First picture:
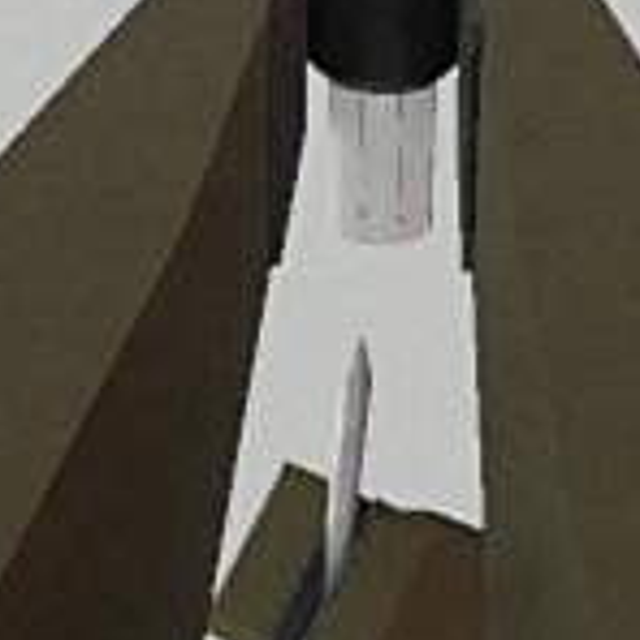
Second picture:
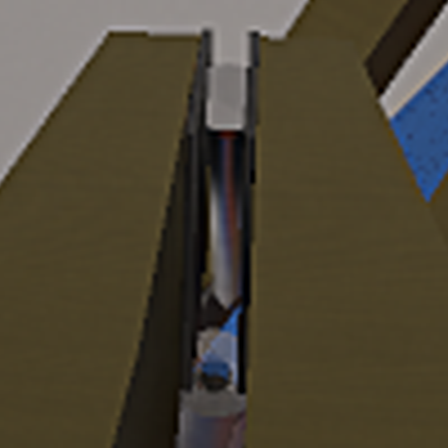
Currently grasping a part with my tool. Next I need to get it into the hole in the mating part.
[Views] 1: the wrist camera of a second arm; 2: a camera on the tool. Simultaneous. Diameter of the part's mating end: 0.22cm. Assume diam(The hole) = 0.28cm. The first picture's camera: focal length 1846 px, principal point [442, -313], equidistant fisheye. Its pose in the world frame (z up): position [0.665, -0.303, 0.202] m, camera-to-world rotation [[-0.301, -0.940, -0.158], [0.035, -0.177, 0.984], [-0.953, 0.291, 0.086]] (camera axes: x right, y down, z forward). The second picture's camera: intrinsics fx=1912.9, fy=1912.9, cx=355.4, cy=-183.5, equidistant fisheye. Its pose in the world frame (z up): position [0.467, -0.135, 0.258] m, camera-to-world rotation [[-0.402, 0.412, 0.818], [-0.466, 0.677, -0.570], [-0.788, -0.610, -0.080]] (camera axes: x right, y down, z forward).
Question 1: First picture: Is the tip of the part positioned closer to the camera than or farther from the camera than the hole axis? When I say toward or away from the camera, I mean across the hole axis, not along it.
Closer
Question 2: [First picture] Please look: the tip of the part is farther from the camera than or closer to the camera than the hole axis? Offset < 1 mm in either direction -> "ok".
Closer
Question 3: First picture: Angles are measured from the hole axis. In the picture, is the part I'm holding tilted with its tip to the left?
No
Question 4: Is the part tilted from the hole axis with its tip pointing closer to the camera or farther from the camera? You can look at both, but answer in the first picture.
Closer
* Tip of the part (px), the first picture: [361, 336]
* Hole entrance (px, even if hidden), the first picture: [378, 224]
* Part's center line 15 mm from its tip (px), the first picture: [343, 502]
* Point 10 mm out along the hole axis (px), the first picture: [376, 345]
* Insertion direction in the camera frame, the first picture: [0.03, -0.99, -0.12]
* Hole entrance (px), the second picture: [215, 373]
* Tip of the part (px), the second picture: [226, 305]
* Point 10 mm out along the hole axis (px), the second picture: [226, 323]
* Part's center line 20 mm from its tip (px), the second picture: [226, 180]
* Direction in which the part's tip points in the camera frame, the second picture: [-0.06, 0.63, 0.77]
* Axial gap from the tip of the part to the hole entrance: 8 mm
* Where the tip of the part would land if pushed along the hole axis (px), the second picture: [217, 347]
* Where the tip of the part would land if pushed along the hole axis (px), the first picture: [363, 234]
